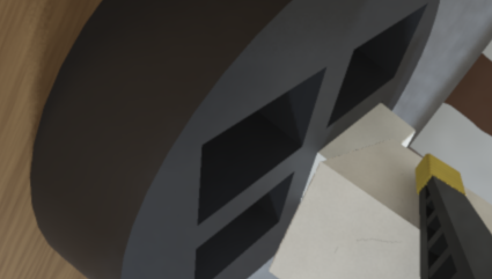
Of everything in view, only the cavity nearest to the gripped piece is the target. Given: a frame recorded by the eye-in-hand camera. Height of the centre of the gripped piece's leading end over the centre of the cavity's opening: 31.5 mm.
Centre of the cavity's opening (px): (262, 146)
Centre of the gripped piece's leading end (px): (335, 197)
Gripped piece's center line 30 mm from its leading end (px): (406, 247)
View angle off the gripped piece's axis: 74°
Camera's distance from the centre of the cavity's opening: 17.9 cm
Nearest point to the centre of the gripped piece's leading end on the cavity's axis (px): (332, 202)
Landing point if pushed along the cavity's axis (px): (264, 140)
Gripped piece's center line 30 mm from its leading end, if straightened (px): (403, 252)

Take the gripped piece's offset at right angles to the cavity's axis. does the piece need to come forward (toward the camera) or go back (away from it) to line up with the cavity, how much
back, 1.6 mm

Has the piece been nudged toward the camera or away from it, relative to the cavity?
Toward it

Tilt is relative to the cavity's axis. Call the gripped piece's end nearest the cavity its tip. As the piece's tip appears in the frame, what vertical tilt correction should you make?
Tip tilted up

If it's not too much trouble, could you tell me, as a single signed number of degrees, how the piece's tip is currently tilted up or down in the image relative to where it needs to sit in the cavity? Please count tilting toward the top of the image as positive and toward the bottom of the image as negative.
-4°

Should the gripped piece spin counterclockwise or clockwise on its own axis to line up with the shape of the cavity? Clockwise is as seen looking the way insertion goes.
Counterclockwise

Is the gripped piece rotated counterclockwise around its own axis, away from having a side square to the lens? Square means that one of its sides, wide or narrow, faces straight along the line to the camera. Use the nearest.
Yes

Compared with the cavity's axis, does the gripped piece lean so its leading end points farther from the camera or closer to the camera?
Farther
